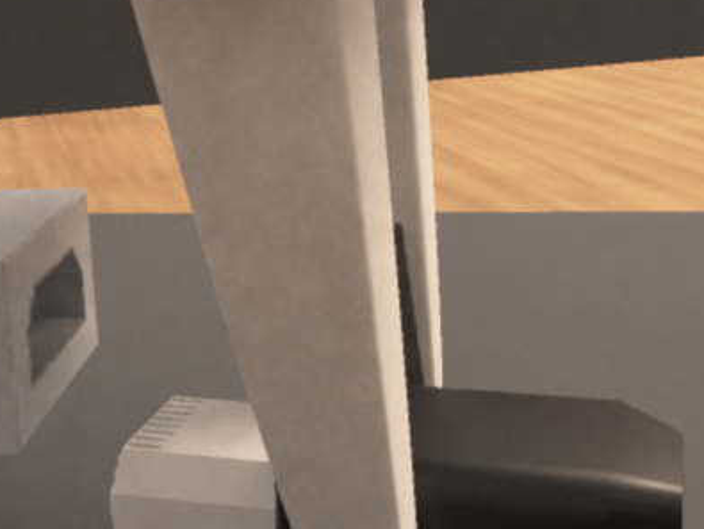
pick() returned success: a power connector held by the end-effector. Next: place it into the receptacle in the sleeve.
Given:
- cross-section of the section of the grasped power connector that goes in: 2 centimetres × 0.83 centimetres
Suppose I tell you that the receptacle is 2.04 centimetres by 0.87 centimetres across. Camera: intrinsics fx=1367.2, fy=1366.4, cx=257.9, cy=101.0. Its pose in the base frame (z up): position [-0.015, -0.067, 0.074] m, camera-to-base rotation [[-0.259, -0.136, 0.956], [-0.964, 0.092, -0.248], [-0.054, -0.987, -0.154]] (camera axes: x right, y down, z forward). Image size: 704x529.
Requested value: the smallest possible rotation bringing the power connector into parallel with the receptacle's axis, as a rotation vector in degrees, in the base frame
[-1, 0, 10]
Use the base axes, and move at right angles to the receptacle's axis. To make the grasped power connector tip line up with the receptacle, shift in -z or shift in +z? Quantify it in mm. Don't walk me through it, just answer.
+z, 15 mm
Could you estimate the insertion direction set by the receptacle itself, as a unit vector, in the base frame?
[0.38, 0.92, 0.00]
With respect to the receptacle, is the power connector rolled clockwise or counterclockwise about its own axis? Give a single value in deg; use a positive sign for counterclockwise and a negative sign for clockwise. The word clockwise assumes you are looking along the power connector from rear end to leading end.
0
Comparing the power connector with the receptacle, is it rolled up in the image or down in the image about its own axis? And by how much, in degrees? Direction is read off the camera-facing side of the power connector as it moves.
0 deg
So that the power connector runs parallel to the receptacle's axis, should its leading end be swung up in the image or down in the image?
Down
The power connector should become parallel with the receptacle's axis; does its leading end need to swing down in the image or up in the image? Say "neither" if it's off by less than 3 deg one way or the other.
Down
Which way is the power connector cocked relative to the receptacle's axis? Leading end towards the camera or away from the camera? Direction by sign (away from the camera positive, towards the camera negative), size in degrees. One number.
9
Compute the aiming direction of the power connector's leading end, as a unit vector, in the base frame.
[0.54, 0.84, 0.01]
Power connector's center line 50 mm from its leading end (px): [650, 506]
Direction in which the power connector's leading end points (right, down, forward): [-0.95, -0.01, 0.30]
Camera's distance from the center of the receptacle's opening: 14.7 cm
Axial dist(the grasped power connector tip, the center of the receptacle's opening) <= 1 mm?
No
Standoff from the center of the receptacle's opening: 10 mm
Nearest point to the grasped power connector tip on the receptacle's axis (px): [145, 307]
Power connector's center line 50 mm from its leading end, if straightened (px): [644, 459]
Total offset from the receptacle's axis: 16 mm
